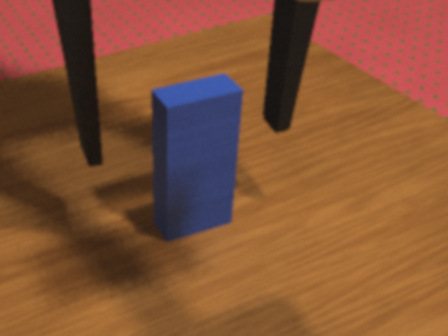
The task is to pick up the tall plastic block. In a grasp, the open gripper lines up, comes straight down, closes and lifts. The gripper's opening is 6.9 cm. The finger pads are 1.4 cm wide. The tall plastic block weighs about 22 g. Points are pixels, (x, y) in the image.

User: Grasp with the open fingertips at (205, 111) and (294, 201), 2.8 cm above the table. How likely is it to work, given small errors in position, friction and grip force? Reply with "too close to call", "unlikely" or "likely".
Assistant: too close to call
